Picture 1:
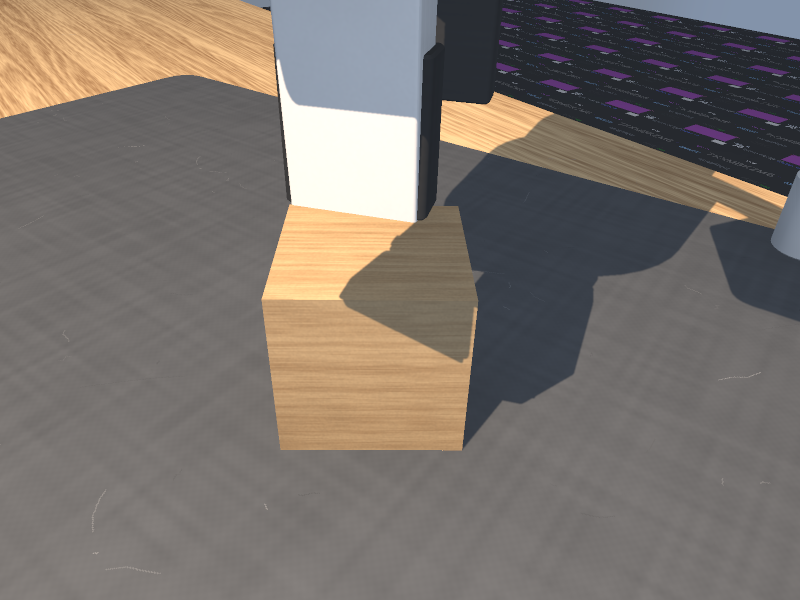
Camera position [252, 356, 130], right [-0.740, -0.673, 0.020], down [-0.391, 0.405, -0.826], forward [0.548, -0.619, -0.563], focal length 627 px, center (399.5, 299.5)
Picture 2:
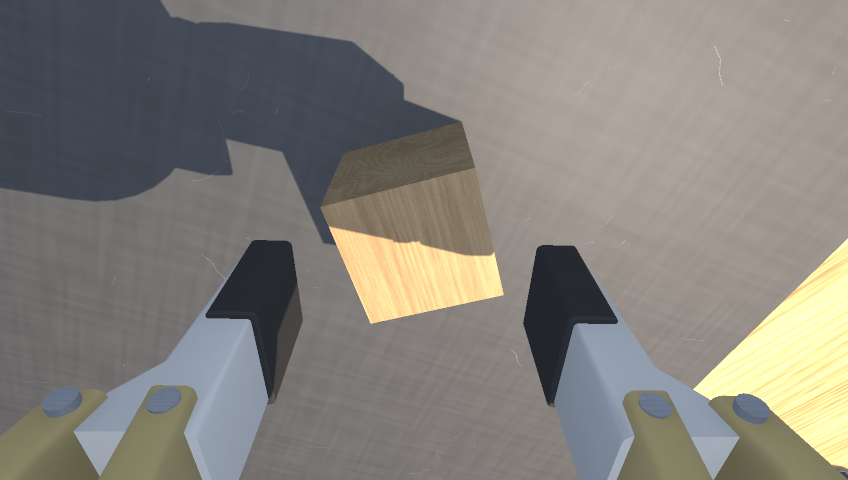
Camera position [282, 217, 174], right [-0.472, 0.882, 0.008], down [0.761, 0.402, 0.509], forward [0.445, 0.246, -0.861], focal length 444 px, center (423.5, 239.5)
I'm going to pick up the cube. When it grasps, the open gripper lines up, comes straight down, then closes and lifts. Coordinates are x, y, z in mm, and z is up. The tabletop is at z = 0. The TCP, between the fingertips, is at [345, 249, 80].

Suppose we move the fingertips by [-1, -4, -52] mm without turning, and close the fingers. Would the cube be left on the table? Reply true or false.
false
